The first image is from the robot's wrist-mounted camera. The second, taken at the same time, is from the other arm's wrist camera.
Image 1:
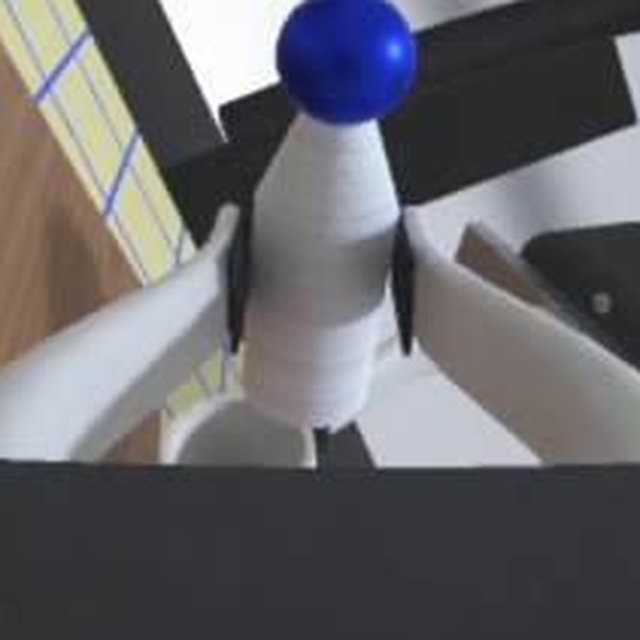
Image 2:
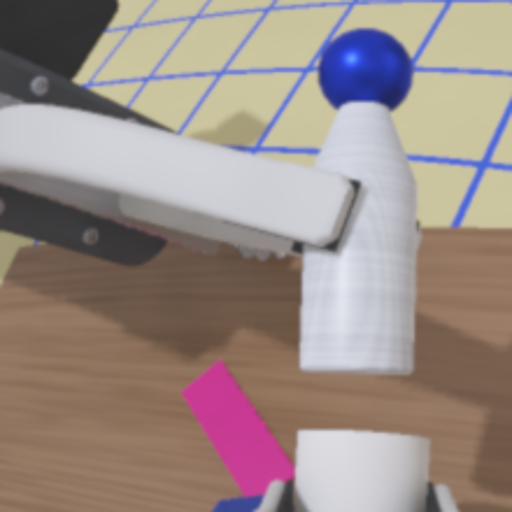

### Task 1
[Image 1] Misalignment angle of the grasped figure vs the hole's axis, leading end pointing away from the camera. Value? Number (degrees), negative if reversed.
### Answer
-1

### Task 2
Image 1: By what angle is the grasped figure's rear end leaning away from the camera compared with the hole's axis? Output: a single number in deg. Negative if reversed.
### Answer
+1

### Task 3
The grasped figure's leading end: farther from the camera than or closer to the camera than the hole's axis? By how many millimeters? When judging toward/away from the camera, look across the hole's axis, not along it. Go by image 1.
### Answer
farther, 3 mm

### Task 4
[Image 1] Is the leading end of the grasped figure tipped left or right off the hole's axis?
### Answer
left

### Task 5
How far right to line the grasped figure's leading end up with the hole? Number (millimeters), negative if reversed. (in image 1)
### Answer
-12
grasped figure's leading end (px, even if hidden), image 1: [304, 385]
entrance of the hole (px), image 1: [237, 447]
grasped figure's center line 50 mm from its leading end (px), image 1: [336, 125]
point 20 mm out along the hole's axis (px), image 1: [231, 364]
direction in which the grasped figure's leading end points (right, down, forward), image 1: [-0.08, 0.80, 0.59]
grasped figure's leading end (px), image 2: [356, 372]
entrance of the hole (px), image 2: [364, 435]
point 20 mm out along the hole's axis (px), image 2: [370, 339]
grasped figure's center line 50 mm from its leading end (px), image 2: [364, 122]
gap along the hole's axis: 11 mm
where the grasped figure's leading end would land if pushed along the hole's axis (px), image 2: [352, 431]
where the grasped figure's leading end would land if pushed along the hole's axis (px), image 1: [304, 430]

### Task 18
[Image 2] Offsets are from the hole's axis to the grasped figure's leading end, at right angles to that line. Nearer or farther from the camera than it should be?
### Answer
nearer

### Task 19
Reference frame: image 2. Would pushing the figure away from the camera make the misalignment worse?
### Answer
No
